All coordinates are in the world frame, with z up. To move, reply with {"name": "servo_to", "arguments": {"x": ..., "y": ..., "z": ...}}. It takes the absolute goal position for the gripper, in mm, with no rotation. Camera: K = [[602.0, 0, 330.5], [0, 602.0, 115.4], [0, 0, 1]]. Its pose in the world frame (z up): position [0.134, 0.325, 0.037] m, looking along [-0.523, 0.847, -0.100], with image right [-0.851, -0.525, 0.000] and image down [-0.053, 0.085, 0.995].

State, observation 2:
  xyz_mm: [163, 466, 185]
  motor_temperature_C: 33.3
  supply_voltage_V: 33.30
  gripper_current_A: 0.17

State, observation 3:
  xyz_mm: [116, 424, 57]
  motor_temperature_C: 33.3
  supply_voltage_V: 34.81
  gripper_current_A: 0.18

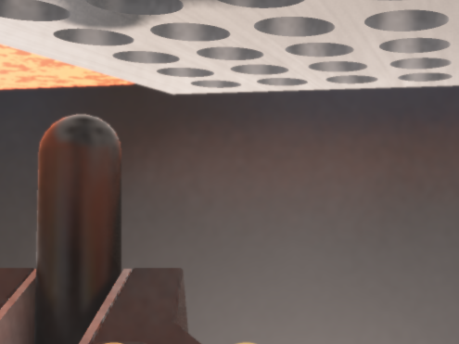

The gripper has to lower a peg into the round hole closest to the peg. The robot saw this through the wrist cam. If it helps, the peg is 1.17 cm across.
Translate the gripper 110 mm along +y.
{"name": "servo_to", "arguments": {"x": 116, "y": 534, "z": 57}}
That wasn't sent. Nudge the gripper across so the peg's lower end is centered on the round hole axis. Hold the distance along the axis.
{"name": "servo_to", "arguments": {"x": 114, "y": 427, "z": 57}}
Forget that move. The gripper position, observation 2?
[163, 466, 185]
